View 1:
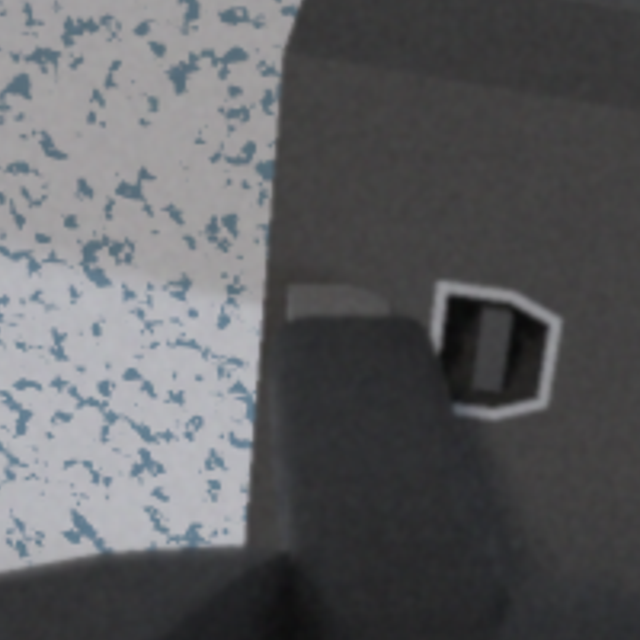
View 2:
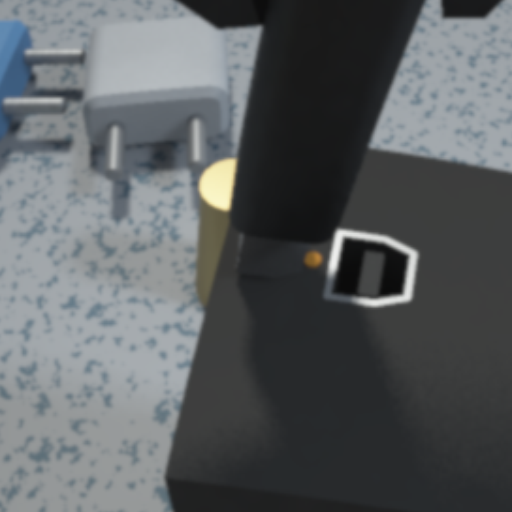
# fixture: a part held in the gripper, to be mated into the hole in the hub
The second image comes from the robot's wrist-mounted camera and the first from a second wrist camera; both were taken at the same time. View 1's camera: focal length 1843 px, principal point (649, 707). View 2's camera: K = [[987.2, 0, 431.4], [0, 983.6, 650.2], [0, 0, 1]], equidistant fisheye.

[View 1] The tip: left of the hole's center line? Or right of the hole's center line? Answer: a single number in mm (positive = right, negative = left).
-11.6

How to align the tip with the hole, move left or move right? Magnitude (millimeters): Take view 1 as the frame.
right, 11.6 mm

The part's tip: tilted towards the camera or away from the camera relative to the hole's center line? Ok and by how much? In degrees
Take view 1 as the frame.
towards, 5 degrees

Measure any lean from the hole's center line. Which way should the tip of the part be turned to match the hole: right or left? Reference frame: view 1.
Right

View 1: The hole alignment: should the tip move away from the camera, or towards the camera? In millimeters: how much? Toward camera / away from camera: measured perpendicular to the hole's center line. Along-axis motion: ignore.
away, 1.1 mm

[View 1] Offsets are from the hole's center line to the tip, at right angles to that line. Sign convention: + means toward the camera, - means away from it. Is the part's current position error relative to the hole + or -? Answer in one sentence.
The error is +.

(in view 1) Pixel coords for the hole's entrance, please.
(492, 354)

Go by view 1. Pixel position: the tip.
(337, 332)

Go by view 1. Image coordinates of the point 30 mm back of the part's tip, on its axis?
(379, 542)

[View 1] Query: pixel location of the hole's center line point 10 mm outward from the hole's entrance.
(494, 404)

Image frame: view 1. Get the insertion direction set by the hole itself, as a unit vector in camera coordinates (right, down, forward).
[-0.09, -0.52, 0.85]

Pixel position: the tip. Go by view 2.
(271, 248)

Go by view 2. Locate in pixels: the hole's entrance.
(372, 269)

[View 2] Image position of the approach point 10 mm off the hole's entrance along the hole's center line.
(380, 213)

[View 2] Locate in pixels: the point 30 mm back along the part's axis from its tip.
(318, 72)

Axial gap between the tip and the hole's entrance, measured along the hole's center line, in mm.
0.8 mm

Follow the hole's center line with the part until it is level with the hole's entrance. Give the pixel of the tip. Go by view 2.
(270, 253)

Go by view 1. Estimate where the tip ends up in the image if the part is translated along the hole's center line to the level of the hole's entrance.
(338, 329)

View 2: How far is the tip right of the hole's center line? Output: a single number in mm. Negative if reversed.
-11.6

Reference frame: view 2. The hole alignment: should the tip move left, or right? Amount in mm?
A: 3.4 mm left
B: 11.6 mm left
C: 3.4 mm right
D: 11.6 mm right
D

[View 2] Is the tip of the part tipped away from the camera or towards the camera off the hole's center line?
away

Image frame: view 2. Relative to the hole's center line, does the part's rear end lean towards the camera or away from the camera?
towards

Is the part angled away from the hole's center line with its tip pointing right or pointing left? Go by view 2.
left

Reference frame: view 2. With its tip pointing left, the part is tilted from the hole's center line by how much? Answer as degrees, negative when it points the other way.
8
